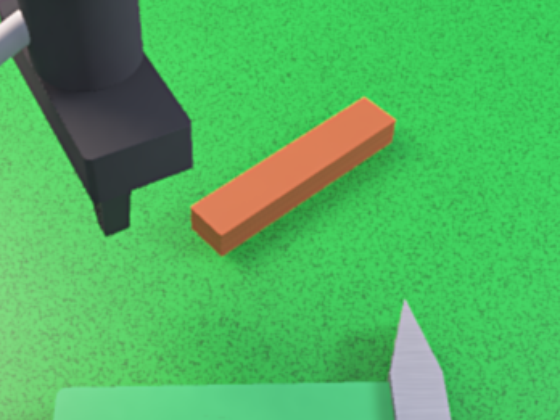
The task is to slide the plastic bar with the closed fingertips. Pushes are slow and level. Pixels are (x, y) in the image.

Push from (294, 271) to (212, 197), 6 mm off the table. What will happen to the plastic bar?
It slides, and turns clockwise by about 30° (seen from above).
